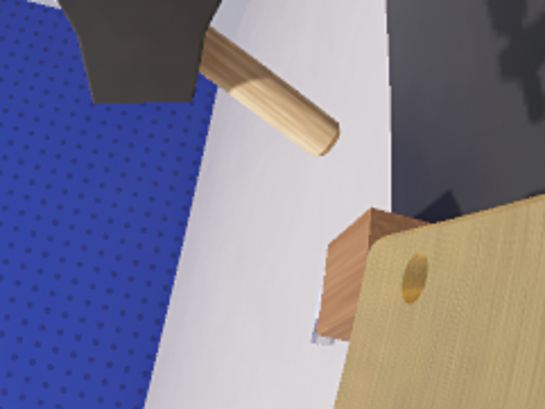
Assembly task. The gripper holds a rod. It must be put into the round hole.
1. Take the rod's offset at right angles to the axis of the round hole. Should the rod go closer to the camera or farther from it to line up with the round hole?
Closer
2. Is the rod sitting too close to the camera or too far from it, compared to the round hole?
Too far
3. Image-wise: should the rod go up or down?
Down
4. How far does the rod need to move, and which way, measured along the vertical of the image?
19.5 mm toward the bottom
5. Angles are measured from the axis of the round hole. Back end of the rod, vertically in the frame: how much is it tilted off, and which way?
20.3°, up
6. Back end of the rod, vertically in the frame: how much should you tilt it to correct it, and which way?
20.3°, down
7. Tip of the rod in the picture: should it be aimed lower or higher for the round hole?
higher
